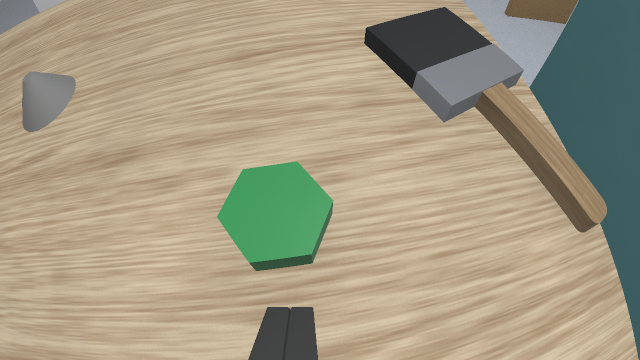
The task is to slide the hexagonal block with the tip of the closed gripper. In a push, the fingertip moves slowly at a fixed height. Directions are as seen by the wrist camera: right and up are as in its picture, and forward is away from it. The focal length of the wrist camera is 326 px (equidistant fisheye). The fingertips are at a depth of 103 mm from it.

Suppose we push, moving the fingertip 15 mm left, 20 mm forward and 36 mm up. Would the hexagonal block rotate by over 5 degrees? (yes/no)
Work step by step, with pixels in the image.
The push goes from (290, 321) to (255, 209).
In the image, it goes mostly up.
The center of mass is at (276, 215).
The push's line passes left of the center of mass.
Pushing up, left of the center of mass, turns it clockwise.
Answer: yes
